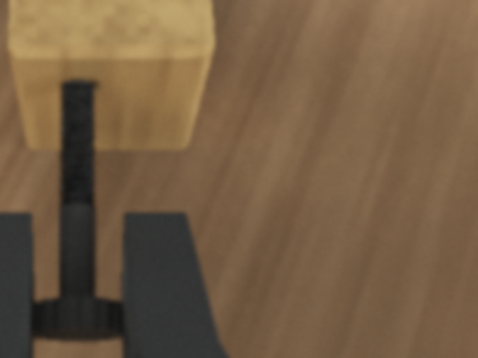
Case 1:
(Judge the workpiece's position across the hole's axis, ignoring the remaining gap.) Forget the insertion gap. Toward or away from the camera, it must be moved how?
Away from the camera
